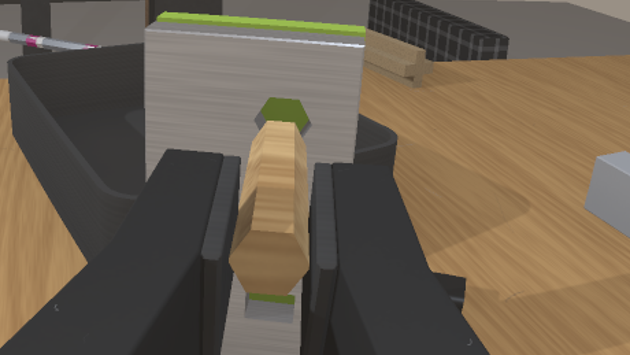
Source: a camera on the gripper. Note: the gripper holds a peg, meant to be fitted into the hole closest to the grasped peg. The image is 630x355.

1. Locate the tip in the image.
(279, 143)
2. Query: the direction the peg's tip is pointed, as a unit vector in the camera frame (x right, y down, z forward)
[0.09, -0.22, 0.97]
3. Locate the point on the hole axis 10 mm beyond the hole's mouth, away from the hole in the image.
(277, 140)
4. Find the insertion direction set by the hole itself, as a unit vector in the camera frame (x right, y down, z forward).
[0.17, -0.28, 0.94]
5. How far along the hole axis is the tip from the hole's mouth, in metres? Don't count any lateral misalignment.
0.010 m
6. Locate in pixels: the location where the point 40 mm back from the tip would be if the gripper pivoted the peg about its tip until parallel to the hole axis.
(248, 253)
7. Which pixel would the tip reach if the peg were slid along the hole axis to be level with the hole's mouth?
(284, 126)
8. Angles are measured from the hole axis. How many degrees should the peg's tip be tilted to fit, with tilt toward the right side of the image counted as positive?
3°
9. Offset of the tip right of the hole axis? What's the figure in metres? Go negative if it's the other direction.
0.000
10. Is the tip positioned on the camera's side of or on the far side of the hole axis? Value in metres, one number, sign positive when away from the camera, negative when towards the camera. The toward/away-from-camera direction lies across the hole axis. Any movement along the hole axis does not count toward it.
0.001
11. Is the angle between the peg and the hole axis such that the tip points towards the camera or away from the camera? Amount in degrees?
away, 5°
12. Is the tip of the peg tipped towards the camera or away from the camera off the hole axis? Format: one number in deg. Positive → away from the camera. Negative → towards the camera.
5
